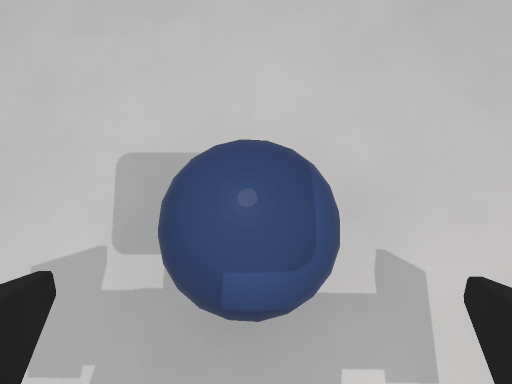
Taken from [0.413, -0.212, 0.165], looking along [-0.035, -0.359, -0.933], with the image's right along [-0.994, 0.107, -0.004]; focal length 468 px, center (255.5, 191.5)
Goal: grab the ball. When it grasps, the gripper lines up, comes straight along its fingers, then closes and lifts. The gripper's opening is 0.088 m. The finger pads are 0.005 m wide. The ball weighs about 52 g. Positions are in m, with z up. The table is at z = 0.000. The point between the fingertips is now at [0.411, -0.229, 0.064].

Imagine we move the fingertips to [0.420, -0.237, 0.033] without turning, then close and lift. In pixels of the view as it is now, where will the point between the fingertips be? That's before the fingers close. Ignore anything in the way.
[225, 281]

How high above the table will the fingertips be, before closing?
0.033 m

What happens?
It slips out as the fingers close.
